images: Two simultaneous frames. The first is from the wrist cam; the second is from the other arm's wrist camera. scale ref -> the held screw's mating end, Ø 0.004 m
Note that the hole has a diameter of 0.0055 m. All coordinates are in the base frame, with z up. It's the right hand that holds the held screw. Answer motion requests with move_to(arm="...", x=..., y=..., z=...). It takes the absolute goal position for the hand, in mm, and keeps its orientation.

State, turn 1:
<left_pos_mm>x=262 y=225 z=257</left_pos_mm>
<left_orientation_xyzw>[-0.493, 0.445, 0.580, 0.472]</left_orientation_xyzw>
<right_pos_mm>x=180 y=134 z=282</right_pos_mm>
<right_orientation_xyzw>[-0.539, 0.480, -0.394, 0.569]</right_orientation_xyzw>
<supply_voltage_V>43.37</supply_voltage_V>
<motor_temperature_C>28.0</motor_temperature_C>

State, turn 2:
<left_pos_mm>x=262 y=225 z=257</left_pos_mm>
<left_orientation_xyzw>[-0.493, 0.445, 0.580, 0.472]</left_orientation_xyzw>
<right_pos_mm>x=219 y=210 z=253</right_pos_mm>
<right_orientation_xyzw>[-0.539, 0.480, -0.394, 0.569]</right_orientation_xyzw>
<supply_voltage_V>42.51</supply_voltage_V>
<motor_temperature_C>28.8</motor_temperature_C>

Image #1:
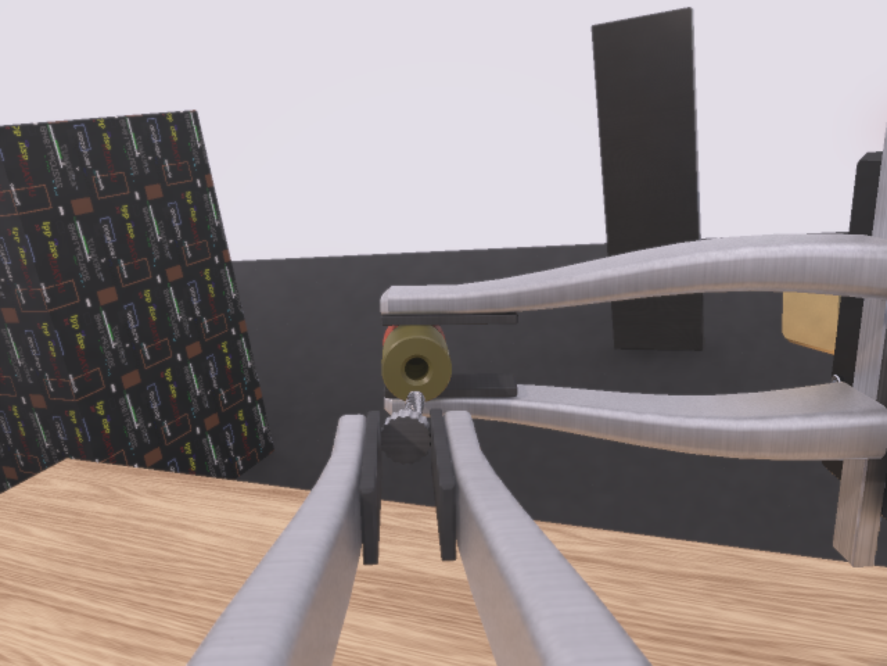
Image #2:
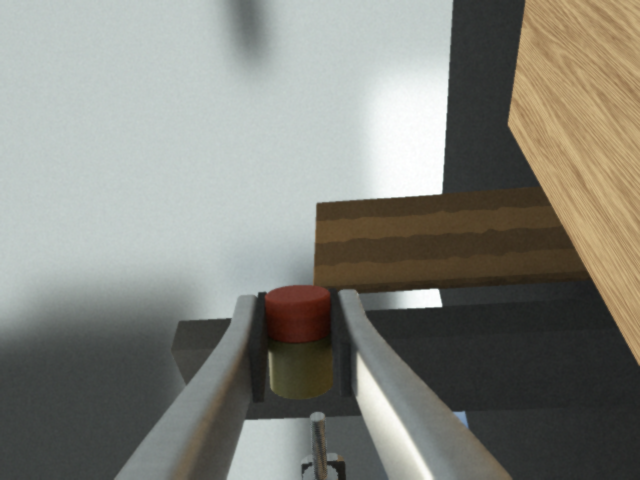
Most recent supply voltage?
42.51 V
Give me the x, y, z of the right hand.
x=219 y=210 z=253
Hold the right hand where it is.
move_to(arm="right", x=219, y=210, z=253)
